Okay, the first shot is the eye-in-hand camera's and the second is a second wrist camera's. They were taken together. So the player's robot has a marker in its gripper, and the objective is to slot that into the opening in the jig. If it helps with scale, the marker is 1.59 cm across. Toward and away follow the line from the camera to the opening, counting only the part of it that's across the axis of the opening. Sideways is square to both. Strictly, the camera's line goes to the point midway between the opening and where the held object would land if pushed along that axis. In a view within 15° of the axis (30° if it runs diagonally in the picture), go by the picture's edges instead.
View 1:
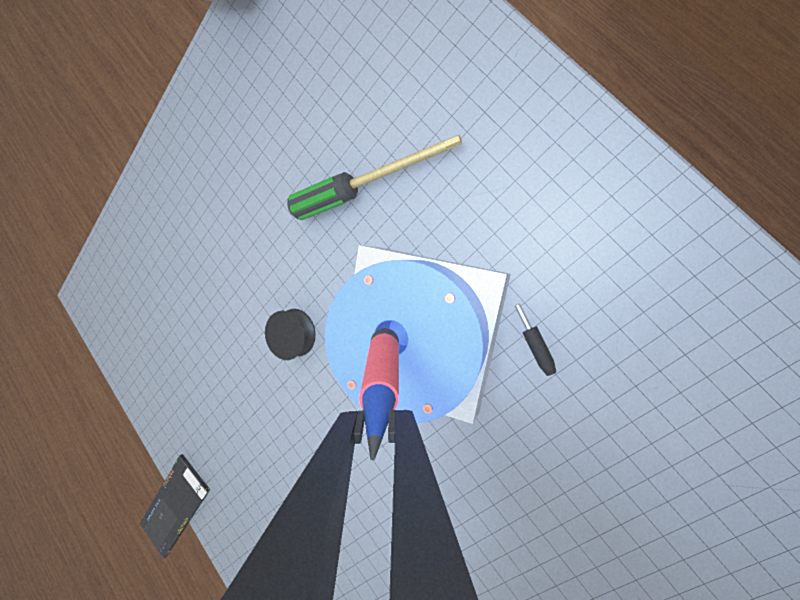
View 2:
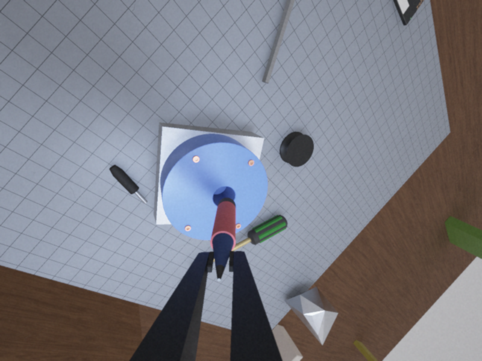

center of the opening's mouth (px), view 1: [390, 338]
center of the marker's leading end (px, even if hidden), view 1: [384, 340]
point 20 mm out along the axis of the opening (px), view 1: [377, 346]
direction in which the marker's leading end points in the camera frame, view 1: [-0.02, -0.27, 0.96]
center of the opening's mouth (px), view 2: [224, 197]
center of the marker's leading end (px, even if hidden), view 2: [226, 205]
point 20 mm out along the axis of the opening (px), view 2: [230, 207]
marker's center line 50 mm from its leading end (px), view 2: [223, 232]
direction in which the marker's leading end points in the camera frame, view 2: [-0.02, -0.27, 0.96]
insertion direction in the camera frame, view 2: [-0.34, -0.39, 0.85]
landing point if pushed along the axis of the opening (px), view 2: [222, 198]
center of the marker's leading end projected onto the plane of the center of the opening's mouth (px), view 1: [392, 336]
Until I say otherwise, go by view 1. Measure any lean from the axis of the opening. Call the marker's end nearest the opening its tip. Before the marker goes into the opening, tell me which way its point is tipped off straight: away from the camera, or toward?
Away
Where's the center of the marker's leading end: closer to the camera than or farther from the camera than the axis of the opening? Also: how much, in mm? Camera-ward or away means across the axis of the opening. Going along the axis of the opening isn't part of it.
closer, 2 mm
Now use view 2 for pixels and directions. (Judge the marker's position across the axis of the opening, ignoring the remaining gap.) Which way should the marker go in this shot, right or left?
It should go right.
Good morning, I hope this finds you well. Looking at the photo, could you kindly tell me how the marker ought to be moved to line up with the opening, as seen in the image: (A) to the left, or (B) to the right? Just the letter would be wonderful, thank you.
B
